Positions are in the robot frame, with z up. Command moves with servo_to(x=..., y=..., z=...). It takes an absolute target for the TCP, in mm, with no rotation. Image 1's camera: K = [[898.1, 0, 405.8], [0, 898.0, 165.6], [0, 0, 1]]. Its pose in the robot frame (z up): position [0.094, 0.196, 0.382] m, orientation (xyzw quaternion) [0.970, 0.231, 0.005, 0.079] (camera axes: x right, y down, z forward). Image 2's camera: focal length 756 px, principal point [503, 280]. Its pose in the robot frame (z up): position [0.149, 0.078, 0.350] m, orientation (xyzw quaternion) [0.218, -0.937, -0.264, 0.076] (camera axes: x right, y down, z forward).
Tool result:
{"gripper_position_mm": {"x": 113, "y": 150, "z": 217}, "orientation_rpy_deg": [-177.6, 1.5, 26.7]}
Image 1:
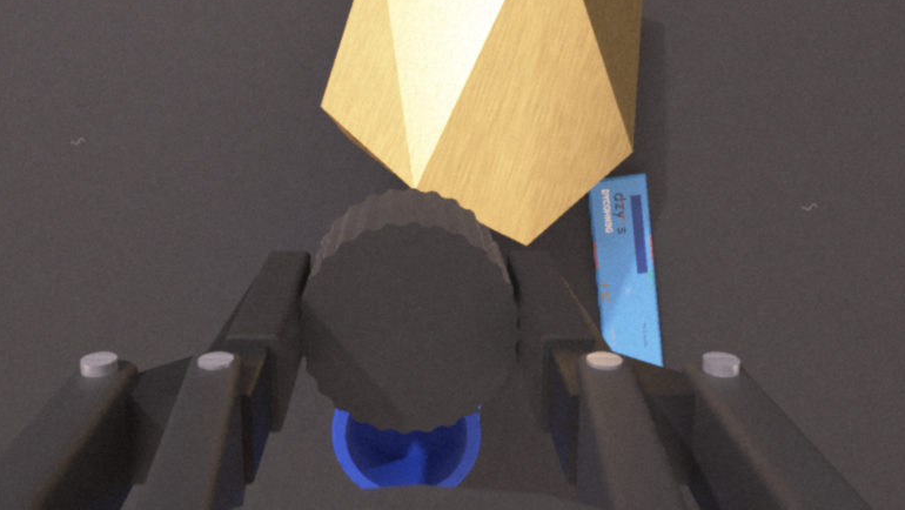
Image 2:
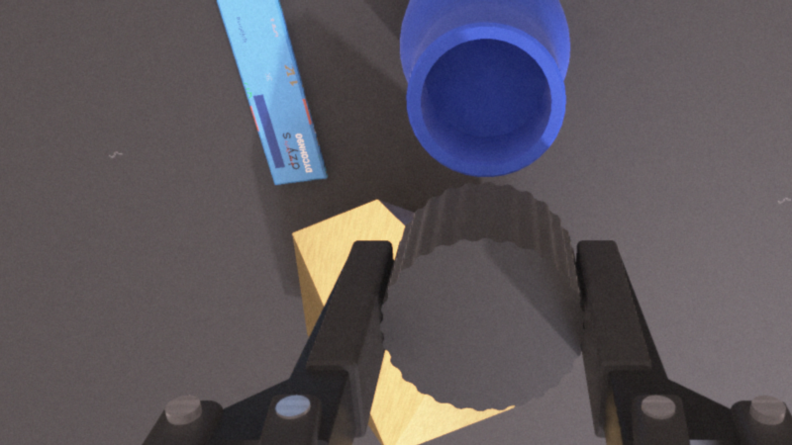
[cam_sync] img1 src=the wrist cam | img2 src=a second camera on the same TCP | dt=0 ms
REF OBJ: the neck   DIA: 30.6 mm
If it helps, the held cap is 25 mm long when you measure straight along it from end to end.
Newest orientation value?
[-177.6, 1.5, 26.7]
